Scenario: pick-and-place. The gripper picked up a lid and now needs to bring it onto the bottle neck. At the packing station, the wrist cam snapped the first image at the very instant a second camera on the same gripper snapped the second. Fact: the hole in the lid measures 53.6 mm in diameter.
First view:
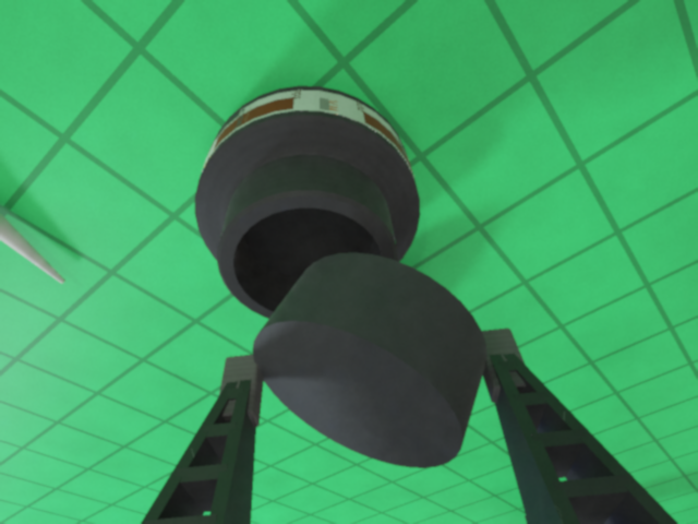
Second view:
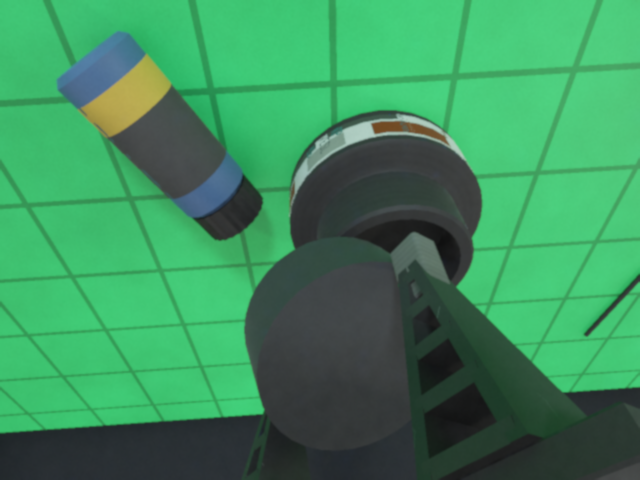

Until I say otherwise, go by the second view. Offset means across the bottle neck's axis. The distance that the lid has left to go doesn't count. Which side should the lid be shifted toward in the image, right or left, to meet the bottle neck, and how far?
Right, 24.3 mm

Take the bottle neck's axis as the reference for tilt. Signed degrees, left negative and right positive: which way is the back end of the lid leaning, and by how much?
+19°

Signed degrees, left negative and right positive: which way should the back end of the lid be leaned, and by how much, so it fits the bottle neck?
-19°

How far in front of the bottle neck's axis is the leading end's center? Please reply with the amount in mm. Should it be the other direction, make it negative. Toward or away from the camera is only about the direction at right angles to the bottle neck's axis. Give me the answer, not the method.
-4.8

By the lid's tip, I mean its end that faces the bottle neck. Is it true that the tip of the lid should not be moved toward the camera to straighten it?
No
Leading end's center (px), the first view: (385, 330)
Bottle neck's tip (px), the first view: (308, 269)
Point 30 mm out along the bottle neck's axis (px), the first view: (307, 353)
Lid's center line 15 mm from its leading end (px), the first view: (364, 371)
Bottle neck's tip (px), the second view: (397, 268)
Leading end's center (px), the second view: (332, 321)
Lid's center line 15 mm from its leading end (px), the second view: (348, 344)
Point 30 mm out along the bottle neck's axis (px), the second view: (417, 343)
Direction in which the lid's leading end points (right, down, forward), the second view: [-0.30, -0.27, 0.92]
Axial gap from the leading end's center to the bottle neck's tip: 13.6 mm
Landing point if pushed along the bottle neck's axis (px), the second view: (329, 289)
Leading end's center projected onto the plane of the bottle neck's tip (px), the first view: (380, 296)
